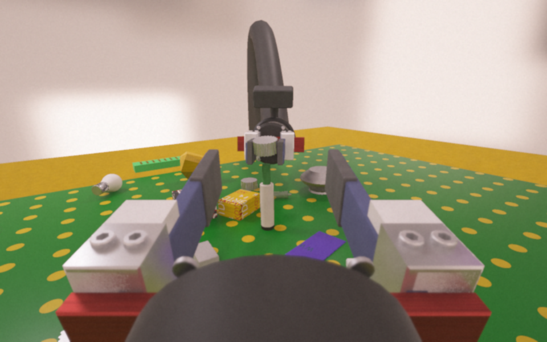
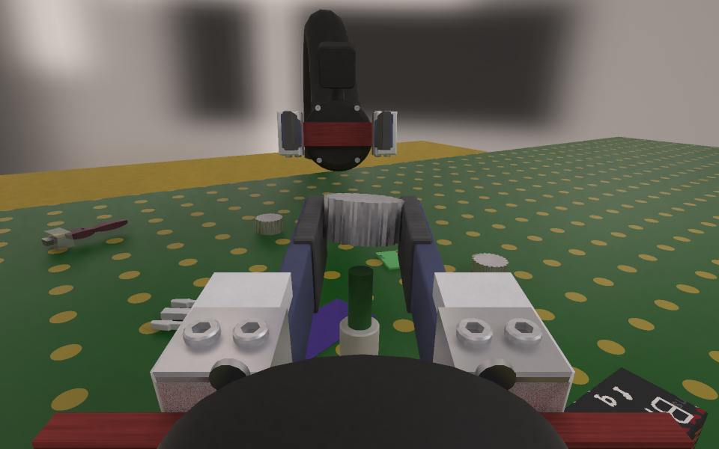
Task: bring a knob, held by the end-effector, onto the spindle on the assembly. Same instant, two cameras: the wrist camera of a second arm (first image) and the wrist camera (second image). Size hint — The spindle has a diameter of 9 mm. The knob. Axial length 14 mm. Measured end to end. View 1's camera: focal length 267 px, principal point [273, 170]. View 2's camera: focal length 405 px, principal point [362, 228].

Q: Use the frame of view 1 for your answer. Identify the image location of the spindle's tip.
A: [266, 164]
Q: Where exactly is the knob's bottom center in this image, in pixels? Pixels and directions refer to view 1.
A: [266, 151]
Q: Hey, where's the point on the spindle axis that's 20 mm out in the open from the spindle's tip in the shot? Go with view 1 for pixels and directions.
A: [265, 146]
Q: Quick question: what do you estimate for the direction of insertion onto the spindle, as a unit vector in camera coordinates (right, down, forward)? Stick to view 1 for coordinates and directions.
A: [0.02, 0.96, 0.28]
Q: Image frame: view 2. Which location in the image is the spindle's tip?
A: [360, 270]
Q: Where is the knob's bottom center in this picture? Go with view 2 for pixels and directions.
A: [361, 237]
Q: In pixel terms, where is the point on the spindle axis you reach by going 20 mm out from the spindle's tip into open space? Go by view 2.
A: [362, 218]
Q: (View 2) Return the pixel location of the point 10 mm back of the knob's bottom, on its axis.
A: [363, 209]
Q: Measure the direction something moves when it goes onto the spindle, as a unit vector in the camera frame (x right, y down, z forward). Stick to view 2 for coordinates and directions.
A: [-0.02, 0.94, 0.34]
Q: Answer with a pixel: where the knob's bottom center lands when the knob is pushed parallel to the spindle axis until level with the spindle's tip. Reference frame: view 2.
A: [360, 273]
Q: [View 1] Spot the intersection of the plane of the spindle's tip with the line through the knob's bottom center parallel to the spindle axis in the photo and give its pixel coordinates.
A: [266, 163]
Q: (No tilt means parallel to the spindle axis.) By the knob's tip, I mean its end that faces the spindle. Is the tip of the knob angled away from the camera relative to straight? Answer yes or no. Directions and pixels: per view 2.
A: no
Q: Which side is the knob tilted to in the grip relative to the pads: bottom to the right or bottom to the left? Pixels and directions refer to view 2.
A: Left
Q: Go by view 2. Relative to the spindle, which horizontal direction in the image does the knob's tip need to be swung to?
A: Right
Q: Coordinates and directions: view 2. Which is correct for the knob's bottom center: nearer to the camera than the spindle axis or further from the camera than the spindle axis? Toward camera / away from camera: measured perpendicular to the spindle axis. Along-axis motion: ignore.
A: Nearer
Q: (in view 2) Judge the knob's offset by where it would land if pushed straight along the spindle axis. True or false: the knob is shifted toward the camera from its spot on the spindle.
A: True
